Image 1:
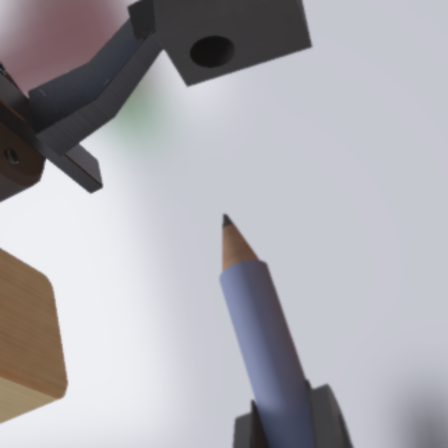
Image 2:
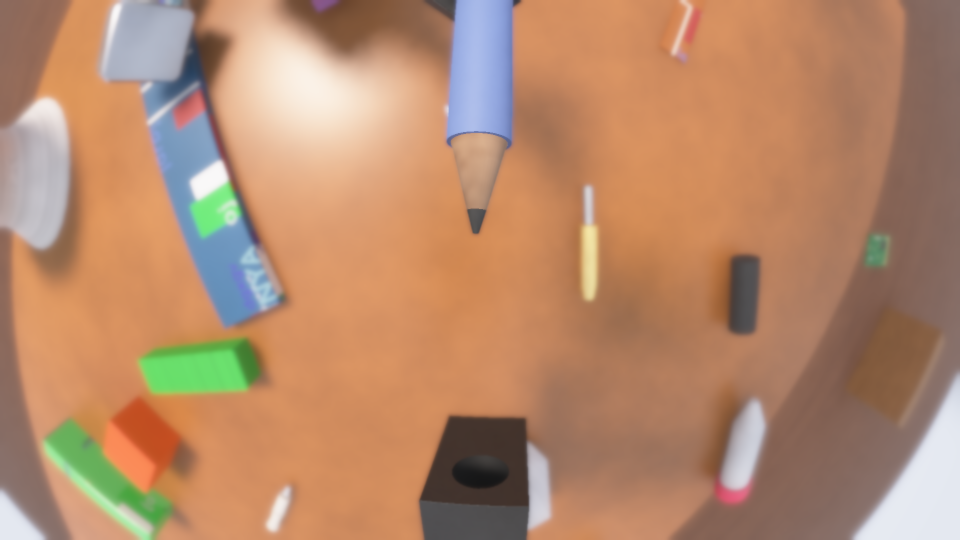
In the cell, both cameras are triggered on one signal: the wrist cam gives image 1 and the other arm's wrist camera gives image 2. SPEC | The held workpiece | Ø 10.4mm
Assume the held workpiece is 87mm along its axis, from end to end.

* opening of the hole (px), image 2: [480, 471]
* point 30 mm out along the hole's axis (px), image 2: [478, 321]
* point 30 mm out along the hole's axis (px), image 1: [227, 156]
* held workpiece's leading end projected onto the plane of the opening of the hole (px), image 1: [203, 55]
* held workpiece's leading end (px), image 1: [224, 214]
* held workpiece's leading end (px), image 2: [475, 233]
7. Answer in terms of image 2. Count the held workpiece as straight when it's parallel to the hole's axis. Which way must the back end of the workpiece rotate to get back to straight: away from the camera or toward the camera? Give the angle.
Toward the camera, 8°
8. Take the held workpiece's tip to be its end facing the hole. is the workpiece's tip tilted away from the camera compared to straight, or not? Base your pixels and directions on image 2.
no
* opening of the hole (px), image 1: [212, 52]
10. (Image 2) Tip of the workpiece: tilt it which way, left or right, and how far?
3° to the right
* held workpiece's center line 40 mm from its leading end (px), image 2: [484, 17]
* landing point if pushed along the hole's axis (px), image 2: [479, 478]
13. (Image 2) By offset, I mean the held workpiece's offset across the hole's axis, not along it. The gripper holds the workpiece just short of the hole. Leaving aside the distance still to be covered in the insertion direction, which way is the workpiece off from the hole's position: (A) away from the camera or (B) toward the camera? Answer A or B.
B
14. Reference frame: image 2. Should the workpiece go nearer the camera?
No
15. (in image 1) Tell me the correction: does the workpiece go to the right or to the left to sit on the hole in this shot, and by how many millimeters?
To the right, 2.3 millimeters
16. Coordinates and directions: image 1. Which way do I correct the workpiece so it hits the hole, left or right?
right
